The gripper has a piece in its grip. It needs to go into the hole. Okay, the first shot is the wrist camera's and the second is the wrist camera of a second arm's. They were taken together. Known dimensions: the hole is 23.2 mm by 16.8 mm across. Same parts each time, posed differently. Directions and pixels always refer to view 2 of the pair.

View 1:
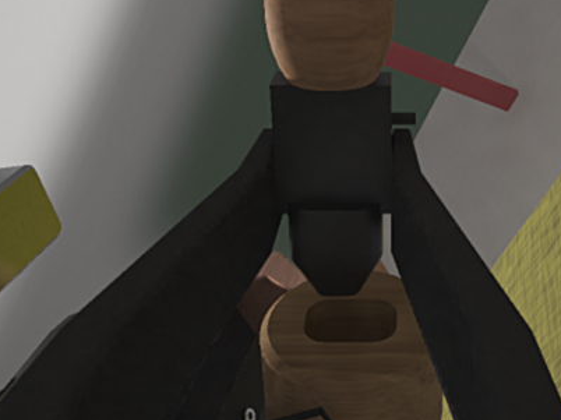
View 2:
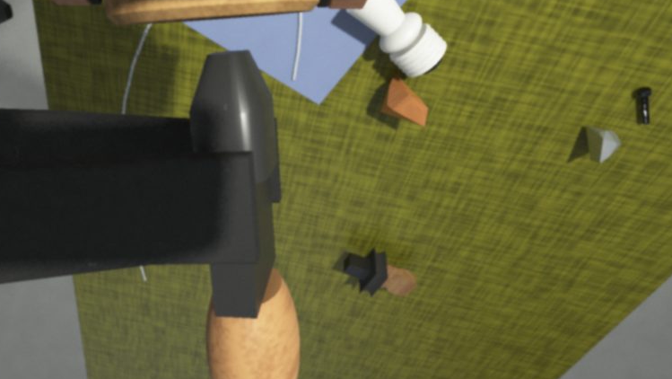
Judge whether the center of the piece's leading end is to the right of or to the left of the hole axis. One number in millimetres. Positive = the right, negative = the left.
2.5
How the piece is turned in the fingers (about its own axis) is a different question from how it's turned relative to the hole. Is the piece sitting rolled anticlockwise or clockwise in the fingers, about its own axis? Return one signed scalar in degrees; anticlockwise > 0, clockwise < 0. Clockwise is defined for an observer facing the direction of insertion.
0
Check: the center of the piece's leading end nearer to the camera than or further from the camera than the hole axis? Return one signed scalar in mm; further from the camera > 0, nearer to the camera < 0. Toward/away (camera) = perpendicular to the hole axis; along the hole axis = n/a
-4.0
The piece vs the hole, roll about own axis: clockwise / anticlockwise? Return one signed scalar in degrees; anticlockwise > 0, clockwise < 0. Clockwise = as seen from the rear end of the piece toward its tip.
0
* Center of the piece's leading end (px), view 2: [228, 52]
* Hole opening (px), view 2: [214, 18]
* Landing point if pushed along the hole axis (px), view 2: [225, 17]

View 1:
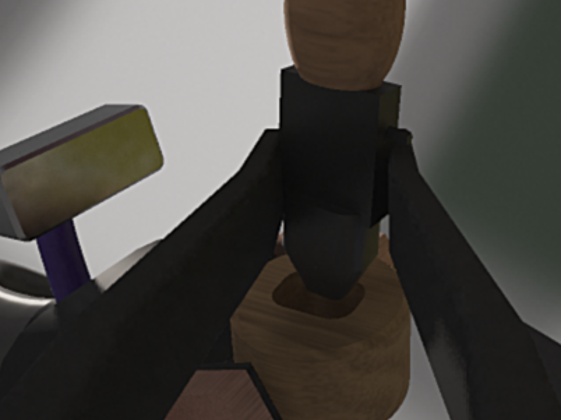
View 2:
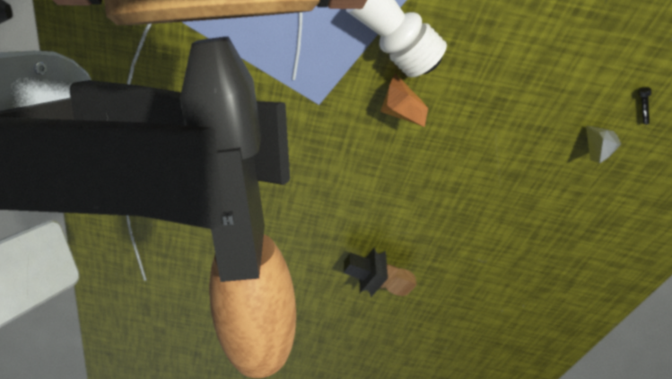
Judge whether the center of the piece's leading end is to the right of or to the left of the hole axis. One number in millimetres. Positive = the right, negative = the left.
-1.3
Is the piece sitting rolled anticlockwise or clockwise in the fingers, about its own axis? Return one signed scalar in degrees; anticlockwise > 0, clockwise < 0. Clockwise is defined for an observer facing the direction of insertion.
-30
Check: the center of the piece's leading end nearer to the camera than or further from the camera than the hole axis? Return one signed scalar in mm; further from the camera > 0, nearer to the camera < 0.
4.9
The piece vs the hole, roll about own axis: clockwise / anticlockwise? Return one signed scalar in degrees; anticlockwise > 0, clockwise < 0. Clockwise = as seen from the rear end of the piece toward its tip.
-7
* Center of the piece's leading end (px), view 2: [210, 39]
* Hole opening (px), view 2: [214, 18]
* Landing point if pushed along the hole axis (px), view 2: [208, 19]
